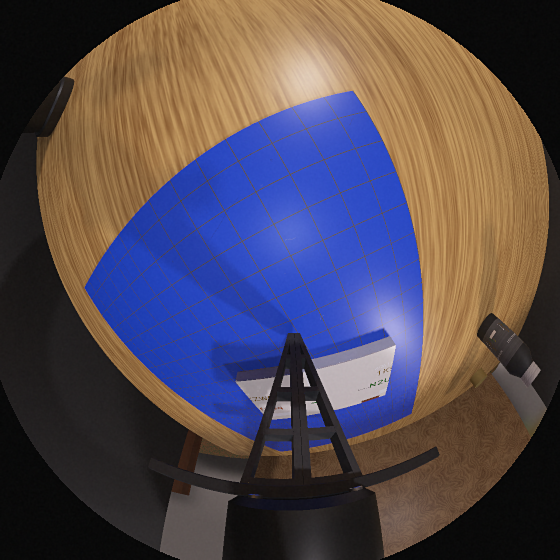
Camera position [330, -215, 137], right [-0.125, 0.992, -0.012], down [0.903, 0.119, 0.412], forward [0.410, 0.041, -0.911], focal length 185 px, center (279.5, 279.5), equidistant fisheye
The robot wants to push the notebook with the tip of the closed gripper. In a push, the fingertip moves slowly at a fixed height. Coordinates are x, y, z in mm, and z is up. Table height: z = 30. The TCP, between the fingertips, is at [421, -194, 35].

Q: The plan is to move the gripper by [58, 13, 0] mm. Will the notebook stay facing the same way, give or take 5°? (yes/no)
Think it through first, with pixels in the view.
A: The push goes from [293, 338] to [296, 382].
In the view, it goes mostly down.
The center of mass is at [321, 390].
The push's line passes left of the center of mass.
Pushing down, left of the center of mass, turns it counterclockwise.
Answer: no
